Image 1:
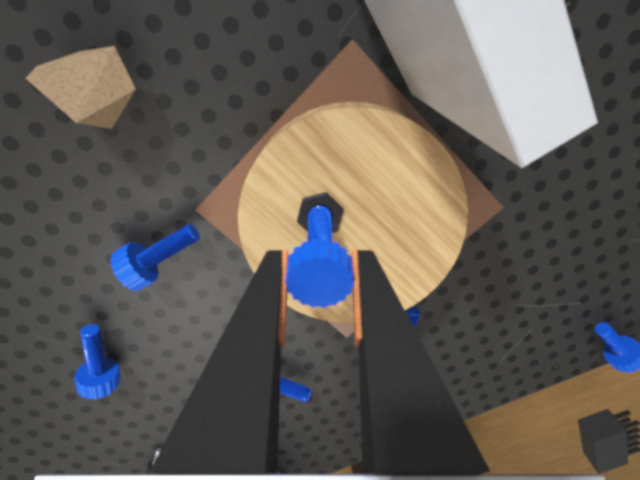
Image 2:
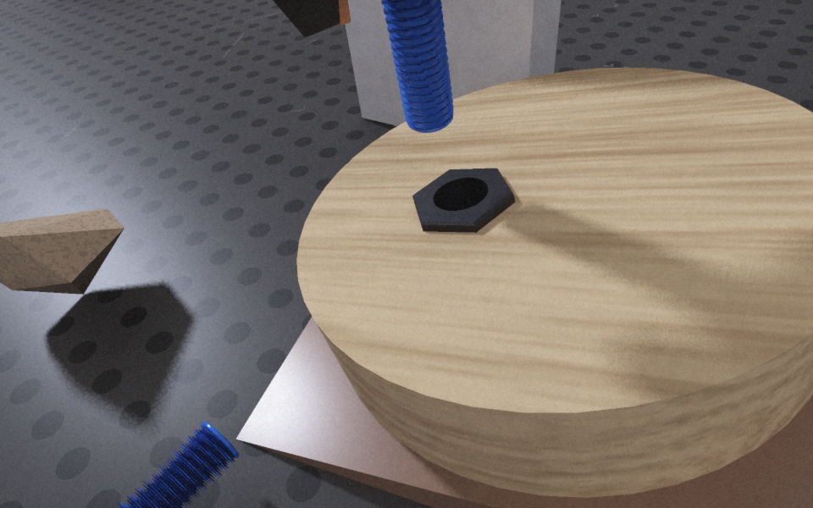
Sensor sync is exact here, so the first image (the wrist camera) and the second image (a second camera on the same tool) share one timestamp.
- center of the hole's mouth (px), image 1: (320, 216)
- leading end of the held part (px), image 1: (319, 215)
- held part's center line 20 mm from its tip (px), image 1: (319, 251)
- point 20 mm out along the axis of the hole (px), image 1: (320, 236)
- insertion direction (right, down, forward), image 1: [0.00, -0.39, 0.92]
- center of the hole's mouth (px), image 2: (460, 193)
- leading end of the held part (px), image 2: (430, 118)
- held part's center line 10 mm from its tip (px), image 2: (421, 62)
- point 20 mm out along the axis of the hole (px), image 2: (432, 81)
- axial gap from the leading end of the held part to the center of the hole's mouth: 12.6 mm
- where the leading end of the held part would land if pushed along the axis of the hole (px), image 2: (447, 182)
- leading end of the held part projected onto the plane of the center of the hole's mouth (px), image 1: (319, 203)

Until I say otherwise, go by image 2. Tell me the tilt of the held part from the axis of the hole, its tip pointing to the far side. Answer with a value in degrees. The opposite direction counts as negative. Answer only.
13

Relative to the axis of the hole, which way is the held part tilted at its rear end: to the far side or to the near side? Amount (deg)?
13° to the near side

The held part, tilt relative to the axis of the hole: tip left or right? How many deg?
5° left

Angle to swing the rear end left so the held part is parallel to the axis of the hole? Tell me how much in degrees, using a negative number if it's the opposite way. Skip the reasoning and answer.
5

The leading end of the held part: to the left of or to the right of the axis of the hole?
left

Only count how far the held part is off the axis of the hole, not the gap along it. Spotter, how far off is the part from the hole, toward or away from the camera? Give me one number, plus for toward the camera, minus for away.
-4.5 mm

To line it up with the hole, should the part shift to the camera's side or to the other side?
the camera's side
